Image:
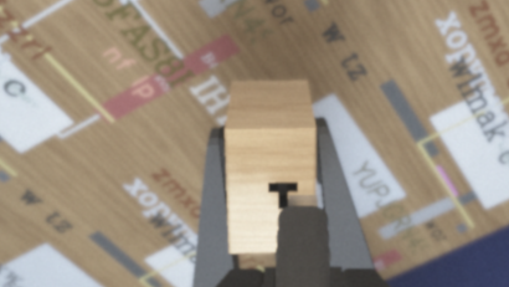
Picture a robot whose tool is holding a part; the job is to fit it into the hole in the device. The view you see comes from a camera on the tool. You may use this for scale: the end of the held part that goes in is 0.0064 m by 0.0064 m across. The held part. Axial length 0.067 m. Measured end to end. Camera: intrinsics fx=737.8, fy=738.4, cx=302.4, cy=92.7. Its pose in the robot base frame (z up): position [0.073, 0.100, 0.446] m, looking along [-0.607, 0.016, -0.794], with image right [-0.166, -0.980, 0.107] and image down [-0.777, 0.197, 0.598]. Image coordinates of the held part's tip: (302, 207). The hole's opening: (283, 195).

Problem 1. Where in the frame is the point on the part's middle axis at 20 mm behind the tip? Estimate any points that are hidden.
(302, 253)
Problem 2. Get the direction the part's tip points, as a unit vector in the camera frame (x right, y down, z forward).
[0.00, -0.31, 0.95]
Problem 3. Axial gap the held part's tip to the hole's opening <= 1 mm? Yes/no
yes
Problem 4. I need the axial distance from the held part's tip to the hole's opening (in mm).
0.3 mm
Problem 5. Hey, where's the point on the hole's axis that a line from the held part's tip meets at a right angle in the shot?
(283, 196)
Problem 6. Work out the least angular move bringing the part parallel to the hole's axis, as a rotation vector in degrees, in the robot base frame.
[3, -1, -1]
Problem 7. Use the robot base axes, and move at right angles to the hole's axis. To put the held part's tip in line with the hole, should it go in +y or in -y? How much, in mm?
+y, 3.8 mm
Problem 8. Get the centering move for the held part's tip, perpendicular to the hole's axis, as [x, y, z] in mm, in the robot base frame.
[3.4, 3.8, -1.2]
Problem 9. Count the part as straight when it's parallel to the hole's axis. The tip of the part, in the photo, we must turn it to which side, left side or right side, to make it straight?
left
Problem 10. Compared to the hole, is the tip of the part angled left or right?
Right.
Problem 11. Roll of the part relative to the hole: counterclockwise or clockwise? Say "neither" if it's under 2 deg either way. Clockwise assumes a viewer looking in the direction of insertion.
neither
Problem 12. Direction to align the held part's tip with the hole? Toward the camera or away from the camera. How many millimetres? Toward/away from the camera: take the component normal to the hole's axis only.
toward, 3.0 mm
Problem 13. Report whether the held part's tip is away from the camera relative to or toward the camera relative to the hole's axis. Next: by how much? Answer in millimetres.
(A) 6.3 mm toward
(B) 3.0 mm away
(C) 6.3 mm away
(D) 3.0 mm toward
B
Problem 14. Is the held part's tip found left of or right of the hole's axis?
right
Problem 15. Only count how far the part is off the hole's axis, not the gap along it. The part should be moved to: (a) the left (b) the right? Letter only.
a
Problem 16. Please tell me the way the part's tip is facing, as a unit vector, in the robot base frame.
[-0.33, -0.05, -0.94]
